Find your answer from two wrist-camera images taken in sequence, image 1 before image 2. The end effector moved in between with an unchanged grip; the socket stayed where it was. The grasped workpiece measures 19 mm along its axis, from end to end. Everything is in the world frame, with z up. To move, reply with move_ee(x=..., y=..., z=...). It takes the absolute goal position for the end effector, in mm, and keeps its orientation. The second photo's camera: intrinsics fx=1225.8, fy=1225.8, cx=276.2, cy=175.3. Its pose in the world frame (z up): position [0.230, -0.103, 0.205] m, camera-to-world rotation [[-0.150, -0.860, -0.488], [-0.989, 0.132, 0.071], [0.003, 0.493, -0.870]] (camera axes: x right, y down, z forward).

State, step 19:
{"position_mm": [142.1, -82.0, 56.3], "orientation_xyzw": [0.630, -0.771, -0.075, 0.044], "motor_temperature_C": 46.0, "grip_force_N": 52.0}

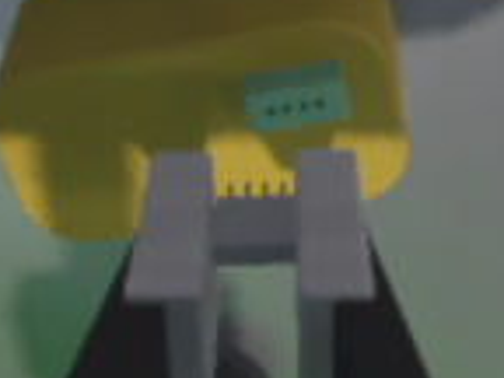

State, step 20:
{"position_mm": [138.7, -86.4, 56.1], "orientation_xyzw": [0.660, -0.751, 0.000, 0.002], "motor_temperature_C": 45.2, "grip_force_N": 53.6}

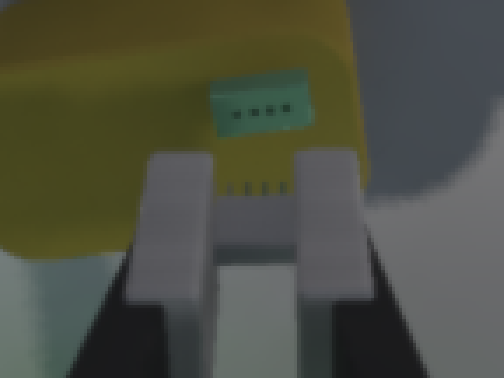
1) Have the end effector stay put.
move_ee(x=138.7, y=-86.4, z=56.1)
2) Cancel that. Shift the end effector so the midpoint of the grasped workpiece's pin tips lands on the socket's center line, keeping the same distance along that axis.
move_ee(x=145.0, y=-88.1, z=56.1)
